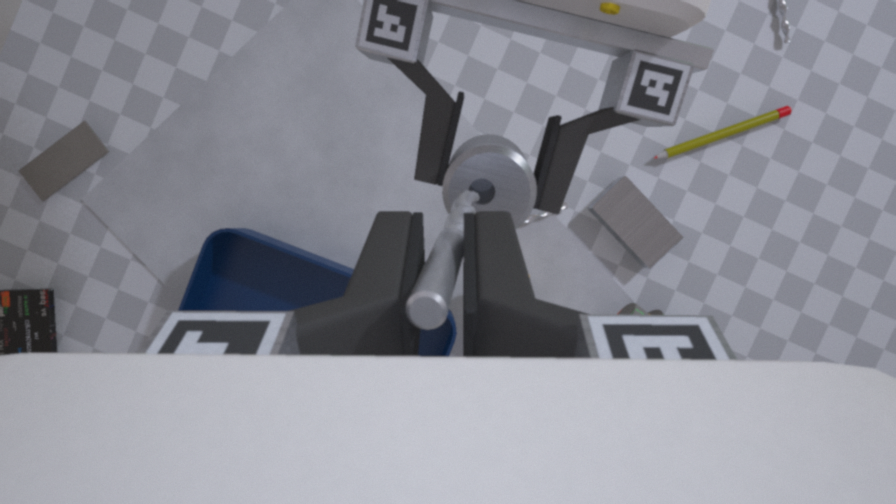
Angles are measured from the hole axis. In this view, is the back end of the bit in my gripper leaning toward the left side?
Yes
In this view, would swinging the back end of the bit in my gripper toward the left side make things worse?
Yes
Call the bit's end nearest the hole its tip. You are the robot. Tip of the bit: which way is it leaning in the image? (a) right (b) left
a
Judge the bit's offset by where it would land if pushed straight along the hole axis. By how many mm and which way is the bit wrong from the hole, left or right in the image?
3.5 mm left
